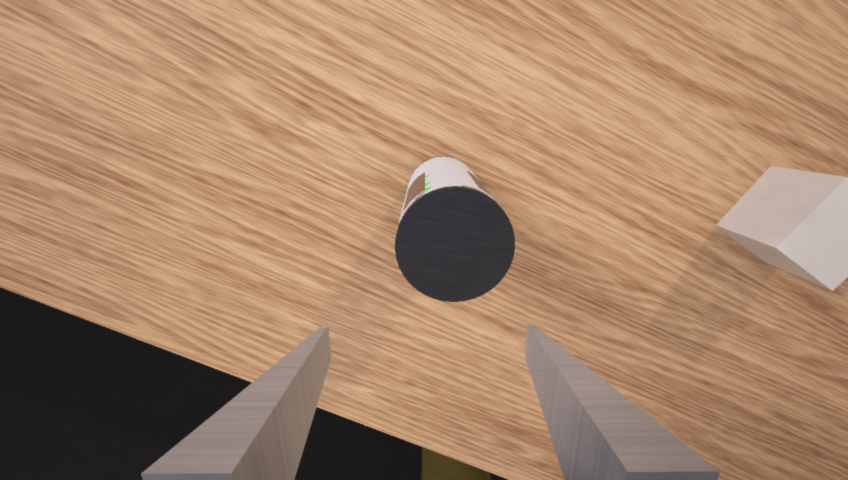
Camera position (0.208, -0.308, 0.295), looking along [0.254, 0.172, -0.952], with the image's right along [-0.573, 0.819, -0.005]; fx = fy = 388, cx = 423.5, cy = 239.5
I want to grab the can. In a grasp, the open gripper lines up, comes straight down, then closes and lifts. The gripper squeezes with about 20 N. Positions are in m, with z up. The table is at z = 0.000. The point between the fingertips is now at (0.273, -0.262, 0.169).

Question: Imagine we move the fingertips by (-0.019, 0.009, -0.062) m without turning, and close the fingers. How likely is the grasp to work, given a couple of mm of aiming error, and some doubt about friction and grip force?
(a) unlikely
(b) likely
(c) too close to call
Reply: b

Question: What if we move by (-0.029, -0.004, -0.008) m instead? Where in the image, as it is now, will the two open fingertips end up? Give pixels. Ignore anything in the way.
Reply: (365, 268) and (561, 266)

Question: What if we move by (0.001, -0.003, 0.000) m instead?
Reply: (321, 339) and (516, 338)

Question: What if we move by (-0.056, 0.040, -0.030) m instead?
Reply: (495, 255) and (666, 254)

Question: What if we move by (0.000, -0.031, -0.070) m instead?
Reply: (310, 238) and (447, 237)

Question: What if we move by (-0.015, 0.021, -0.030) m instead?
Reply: (404, 302) and (567, 301)

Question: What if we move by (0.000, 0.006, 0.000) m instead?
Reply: (344, 349) and (538, 348)

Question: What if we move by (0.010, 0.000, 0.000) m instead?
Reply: (316, 360) and (508, 359)
